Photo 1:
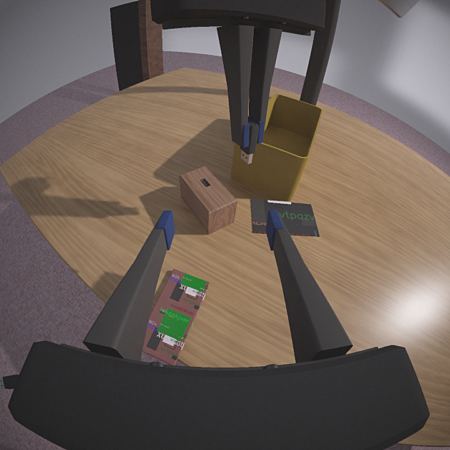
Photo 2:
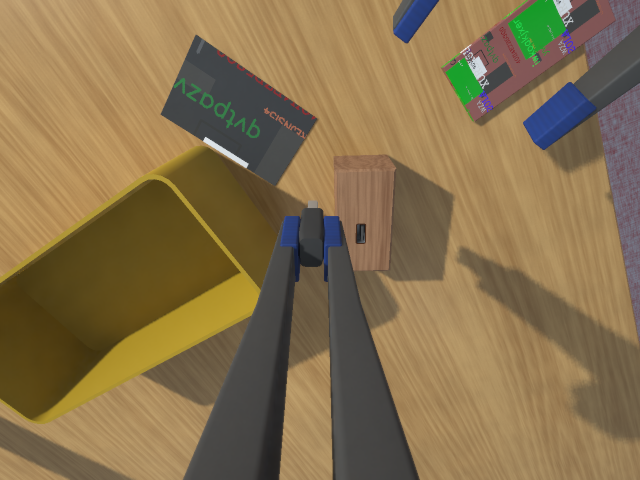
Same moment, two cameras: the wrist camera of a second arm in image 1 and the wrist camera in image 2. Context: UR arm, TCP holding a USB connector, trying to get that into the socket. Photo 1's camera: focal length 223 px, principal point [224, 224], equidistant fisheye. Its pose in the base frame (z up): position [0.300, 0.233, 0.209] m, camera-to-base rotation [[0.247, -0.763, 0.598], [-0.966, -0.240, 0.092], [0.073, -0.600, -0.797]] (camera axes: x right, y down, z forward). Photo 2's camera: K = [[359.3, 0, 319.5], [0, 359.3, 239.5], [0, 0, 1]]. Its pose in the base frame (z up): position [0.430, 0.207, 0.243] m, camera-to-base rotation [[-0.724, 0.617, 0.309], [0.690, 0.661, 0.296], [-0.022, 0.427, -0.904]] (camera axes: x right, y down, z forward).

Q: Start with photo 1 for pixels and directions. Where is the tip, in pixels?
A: [246, 160]

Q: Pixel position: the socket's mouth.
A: [205, 182]

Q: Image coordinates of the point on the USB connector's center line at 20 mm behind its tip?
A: [248, 143]

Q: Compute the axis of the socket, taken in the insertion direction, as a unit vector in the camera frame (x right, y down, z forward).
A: [-0.07, 0.60, 0.80]

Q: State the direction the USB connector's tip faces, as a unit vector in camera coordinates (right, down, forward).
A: [-0.05, 0.60, 0.80]

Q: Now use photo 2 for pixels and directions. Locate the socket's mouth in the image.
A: [360, 233]

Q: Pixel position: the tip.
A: [313, 212]

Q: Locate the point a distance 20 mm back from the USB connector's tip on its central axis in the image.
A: [312, 229]

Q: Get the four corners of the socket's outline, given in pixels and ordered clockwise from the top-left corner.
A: [356, 224], [365, 224], [364, 242], [356, 243]

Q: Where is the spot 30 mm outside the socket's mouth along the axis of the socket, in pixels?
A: [365, 256]

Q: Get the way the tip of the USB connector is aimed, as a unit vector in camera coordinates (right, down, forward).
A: [0.00, -0.44, 0.90]

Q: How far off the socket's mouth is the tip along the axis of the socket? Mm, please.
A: 42.4 mm

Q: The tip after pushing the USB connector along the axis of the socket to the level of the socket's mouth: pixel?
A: [315, 186]

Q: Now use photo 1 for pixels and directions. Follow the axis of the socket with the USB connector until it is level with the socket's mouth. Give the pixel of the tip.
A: [240, 191]

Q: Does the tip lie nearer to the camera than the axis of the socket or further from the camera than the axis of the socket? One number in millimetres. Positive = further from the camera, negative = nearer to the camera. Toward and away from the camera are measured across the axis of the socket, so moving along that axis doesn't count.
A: -8.7

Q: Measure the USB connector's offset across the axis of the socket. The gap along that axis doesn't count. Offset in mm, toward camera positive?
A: 8.7 mm

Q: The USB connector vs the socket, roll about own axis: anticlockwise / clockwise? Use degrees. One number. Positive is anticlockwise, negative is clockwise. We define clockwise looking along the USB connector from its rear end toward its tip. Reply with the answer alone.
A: -2

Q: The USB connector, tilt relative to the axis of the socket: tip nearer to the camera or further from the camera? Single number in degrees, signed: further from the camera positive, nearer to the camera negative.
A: 0

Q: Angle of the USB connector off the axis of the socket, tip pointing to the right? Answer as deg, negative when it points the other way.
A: 2

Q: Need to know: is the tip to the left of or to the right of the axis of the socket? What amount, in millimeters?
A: 40.3 mm right

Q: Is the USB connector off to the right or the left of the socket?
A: It's off to the right.
